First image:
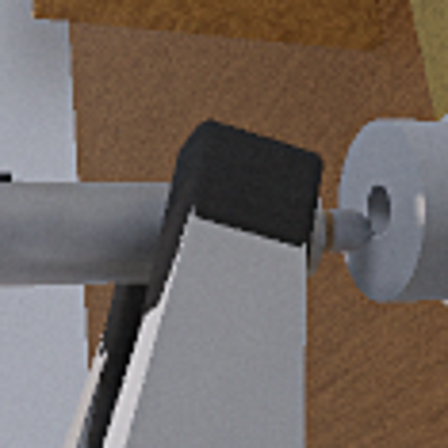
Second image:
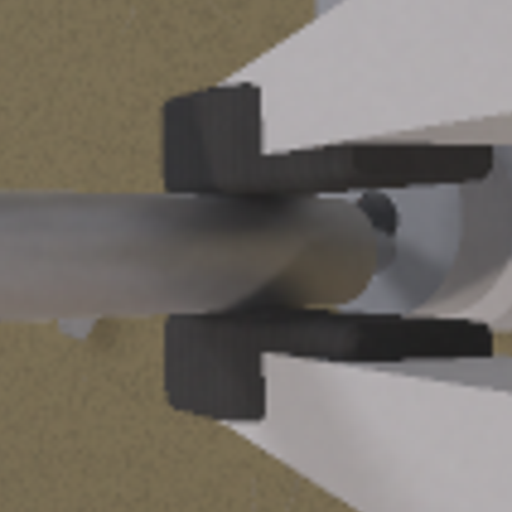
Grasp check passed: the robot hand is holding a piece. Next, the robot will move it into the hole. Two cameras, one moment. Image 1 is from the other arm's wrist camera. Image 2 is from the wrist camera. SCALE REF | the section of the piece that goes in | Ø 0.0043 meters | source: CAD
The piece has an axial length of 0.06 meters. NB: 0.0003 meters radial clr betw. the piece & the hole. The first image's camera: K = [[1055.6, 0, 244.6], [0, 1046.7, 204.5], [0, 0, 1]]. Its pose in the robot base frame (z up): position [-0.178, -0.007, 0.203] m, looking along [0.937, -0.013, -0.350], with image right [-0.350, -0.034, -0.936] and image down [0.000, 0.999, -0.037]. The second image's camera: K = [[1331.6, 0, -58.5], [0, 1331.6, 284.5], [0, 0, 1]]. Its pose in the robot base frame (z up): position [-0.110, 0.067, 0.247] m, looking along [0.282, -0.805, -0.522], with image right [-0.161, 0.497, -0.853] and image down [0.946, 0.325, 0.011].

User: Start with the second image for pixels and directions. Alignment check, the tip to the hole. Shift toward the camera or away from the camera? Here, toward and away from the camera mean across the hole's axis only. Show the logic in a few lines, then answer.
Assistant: The second image: tip at (383,251), hole at (373,220)
The first image: tip at (365,230), hole at (377,210)
Let g be the gap along the axis, d the offset away from the second image's camera, and s the offset downward in the second image
s ≈ 2.6 mm
In the second image it looks -0.9 mm out along the axis: 0.62 g + 0.78 d - 0.01 s = -0.9
In the first image it looks 1.1 mm out along the axis: 0.89 g + 0.14 d + 0.44 s = 1.1
Solving: g = 0.1 mm, d = -1.2 mm
Answer: away
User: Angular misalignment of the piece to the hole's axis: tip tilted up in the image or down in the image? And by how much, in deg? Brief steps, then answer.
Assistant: Tip at (383,251)
30 mm back along its center line: (112,254)
If it were straight, that would be at (112,254)
The difference has a component of 0.0 px up in the image
At about 13.85 px/mm, that's 0.0 / 13.85 = 0.0 mm
Its back end leans asin(0.0 / 30) = 0° that way
Answer: 0 deg
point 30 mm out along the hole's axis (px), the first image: (57,211)
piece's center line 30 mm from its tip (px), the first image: (51,233)
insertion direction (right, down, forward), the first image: [0.94, 0.00, 0.35]
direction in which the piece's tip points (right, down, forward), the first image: [0.94, 0.00, 0.35]
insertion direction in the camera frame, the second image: [0.83, -0.02, 0.55]
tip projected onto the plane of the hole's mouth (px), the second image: (384,251)
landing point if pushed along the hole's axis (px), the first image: (367,230)
